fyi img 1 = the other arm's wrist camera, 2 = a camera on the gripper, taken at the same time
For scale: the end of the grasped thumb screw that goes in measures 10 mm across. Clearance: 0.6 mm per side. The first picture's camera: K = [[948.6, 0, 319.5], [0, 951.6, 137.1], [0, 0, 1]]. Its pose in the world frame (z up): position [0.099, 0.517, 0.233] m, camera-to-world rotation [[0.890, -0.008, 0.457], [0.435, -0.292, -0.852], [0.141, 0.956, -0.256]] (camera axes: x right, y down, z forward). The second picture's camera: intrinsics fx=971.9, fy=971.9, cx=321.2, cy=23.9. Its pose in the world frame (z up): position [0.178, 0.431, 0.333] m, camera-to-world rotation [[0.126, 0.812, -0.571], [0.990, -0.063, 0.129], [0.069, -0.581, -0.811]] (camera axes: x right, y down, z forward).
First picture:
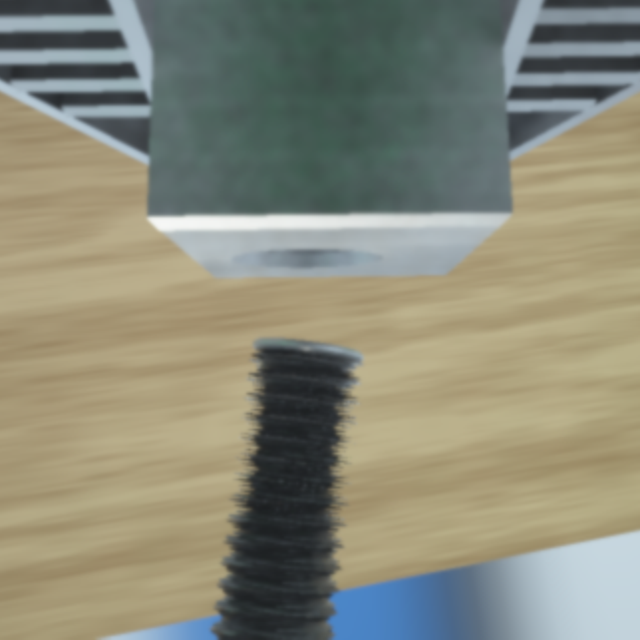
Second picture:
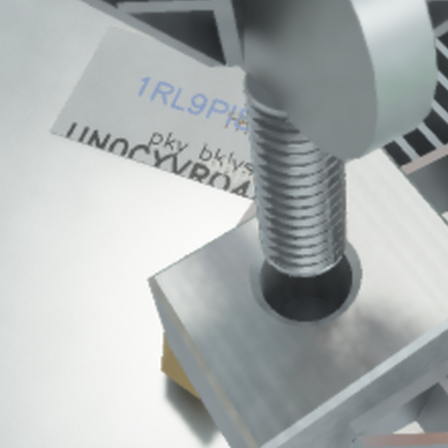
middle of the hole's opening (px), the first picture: (306, 259)
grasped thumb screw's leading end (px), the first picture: (308, 346)
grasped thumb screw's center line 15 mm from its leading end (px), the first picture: (284, 534)
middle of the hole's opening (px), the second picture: (305, 273)
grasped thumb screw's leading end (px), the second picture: (303, 242)
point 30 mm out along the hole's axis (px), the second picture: (297, 125)
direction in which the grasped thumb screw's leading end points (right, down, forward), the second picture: [0.03, 0.77, 0.64]
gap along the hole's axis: 0.007 m
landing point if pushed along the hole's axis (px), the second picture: (305, 273)
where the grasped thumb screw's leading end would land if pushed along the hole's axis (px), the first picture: (307, 259)
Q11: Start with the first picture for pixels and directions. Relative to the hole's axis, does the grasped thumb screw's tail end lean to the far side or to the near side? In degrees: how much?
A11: near side, 4.1 degrees
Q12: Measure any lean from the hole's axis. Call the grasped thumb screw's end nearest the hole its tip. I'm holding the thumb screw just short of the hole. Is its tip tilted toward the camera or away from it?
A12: Away from the camera.
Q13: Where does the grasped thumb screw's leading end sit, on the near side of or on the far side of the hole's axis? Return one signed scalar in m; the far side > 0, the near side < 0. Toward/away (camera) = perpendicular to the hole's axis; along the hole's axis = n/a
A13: 0.000
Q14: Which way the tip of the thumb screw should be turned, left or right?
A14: It should be turned to the left.
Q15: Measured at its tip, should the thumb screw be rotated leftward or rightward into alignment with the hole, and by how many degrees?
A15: Leftward, 7.8°
